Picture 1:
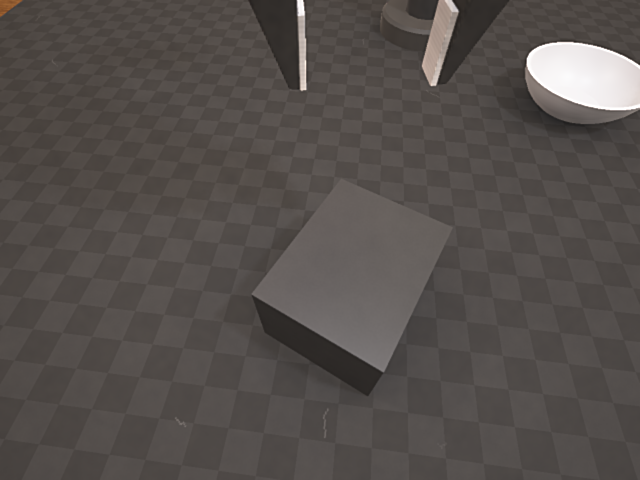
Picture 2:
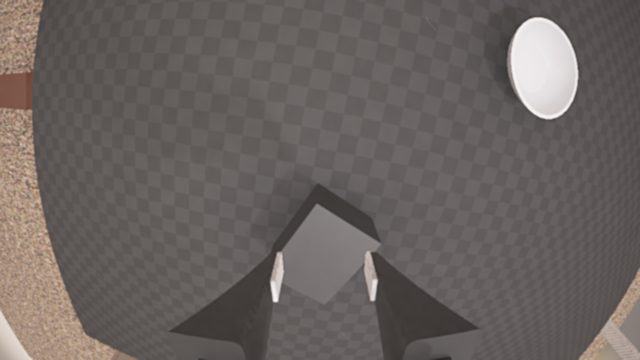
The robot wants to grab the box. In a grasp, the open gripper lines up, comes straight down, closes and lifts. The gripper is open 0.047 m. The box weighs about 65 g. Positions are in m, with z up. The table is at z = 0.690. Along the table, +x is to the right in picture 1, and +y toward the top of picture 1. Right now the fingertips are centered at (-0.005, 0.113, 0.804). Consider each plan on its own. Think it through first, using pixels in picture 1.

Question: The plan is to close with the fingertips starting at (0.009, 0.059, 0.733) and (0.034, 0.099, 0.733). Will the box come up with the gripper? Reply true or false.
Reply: Open fingertips: (385, 287) and (425, 220)
Their height above the table: 0.043 m
Way in: a finger hits the box at (373, 277).
Answer: false

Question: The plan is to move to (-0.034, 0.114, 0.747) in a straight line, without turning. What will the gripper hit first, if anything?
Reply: Path of the gripper's tip: (366, 78) to (297, 178)
Height above the table: 0.114 m to 0.057 m
Nothing is in the way.
Answer: Nothing
